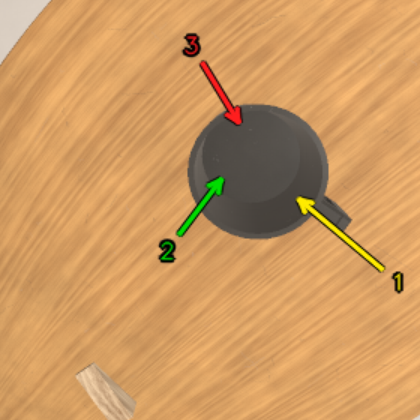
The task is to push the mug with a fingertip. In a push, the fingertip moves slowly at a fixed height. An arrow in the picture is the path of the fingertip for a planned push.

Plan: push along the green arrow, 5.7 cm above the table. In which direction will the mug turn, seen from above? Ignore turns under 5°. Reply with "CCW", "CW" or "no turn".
CW
